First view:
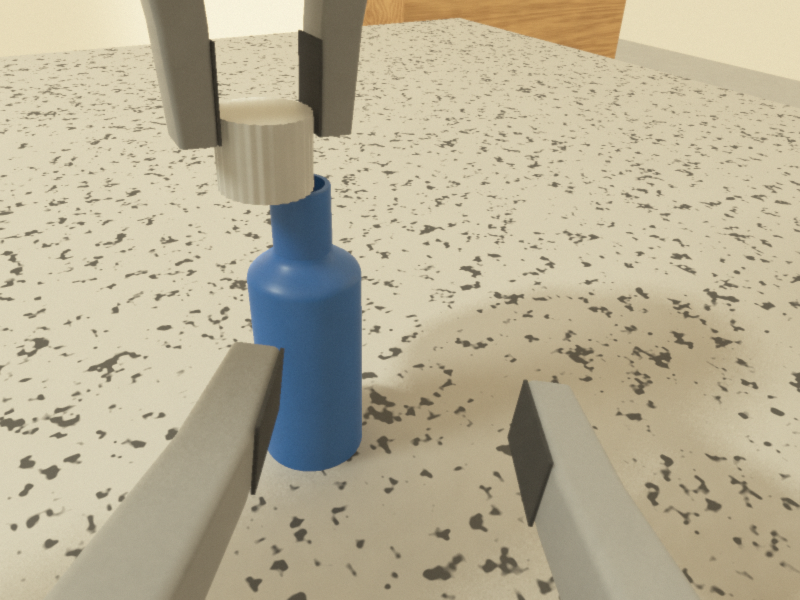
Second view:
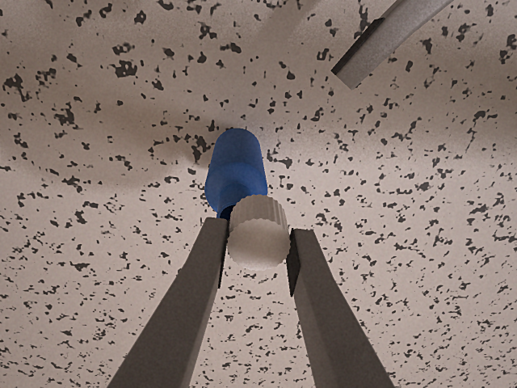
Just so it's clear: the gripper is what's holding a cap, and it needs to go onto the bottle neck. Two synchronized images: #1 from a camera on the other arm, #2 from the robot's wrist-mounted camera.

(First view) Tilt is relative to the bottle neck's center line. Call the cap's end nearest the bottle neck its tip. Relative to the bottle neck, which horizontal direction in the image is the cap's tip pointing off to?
Left
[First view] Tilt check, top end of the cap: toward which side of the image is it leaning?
Right
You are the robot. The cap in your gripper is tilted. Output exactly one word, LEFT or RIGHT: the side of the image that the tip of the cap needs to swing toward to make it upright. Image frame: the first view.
RIGHT
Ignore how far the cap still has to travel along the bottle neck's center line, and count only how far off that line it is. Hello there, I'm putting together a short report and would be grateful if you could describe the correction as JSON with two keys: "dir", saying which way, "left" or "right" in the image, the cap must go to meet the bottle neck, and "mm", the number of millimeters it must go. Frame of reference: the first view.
{"dir": "right", "mm": 8.2}
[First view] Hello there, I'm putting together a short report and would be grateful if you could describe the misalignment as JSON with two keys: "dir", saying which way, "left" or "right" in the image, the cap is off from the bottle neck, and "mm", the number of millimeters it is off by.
{"dir": "left", "mm": 8.2}
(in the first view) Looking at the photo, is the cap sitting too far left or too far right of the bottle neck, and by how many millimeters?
Too far left, 8.2 mm
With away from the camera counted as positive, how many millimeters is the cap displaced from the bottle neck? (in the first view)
-4.8 mm
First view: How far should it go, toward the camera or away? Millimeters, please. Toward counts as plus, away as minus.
-4.8 mm
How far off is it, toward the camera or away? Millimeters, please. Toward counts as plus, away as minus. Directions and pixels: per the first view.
+4.8 mm
